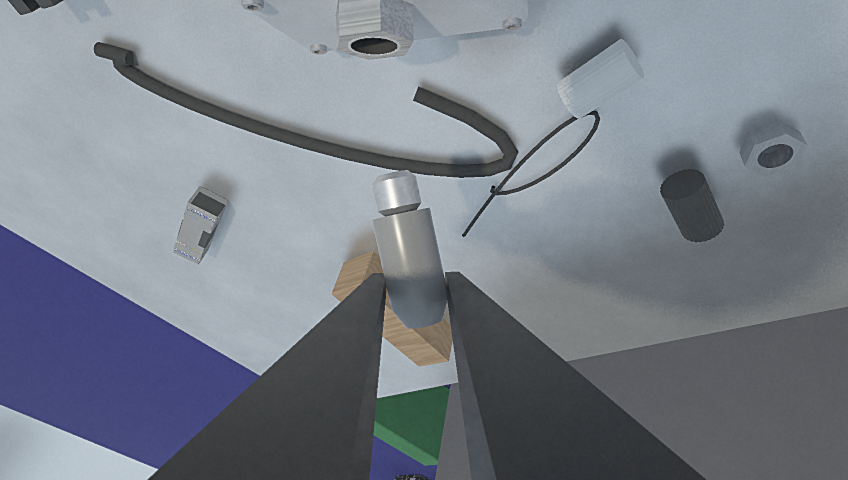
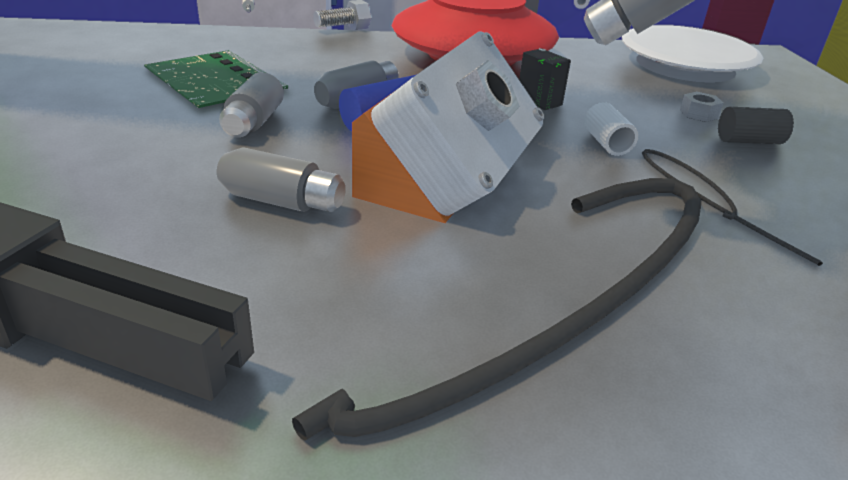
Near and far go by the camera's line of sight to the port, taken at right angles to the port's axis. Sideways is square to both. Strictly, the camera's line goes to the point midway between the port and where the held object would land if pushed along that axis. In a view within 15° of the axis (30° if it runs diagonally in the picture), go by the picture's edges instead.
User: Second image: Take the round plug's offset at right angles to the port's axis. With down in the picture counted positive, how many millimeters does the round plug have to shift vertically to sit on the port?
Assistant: -1.6 mm
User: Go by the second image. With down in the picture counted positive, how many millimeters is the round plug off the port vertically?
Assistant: 1.6 mm
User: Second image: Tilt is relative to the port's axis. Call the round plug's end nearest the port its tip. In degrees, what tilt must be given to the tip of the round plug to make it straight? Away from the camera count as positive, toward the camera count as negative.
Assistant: +11°
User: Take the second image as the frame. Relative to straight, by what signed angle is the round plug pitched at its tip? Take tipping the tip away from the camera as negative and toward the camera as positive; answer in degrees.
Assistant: +11°
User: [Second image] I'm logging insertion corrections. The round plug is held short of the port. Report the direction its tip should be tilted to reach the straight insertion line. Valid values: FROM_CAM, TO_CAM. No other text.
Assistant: FROM_CAM
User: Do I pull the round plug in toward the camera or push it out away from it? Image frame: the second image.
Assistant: Pull it in toward the camera, 5.1 mm.
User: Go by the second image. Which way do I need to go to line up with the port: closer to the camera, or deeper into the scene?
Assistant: Closer to the camera.
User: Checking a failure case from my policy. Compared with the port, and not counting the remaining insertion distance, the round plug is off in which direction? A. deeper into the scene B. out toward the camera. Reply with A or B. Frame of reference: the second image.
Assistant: A
